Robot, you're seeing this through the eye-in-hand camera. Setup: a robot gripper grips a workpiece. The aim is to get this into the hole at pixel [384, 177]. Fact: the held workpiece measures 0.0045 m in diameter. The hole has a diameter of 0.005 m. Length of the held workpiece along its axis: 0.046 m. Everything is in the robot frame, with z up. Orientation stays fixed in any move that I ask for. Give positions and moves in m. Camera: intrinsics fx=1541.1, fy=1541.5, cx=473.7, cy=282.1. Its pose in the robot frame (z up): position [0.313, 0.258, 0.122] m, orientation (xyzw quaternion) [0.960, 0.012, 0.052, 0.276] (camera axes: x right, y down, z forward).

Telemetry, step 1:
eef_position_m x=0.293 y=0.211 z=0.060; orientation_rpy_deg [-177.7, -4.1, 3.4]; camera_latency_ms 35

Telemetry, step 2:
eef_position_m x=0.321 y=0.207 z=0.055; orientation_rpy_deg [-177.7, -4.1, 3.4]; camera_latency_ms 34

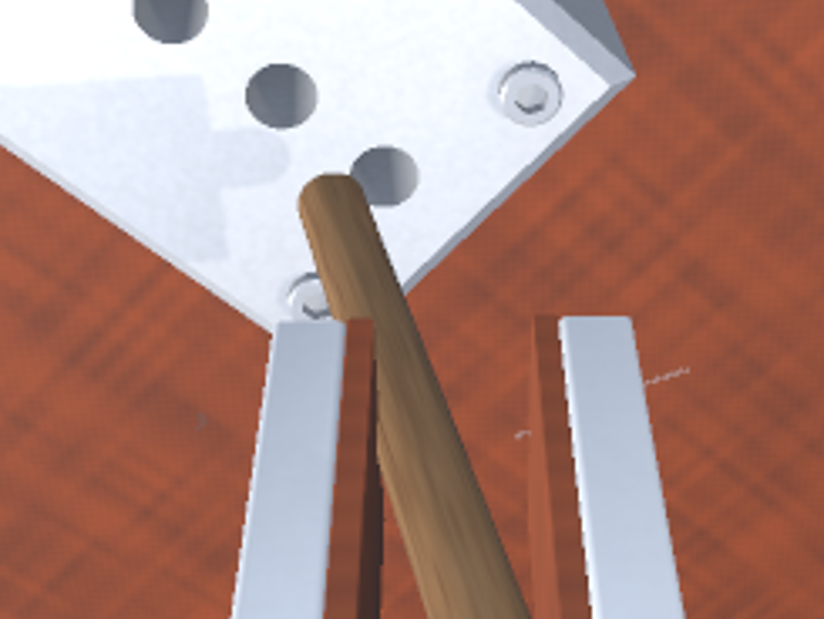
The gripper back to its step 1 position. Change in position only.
x=-0.028 y=0.004 z=0.005

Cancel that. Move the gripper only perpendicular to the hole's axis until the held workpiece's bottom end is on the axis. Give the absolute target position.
x=0.325 y=0.205 z=0.055
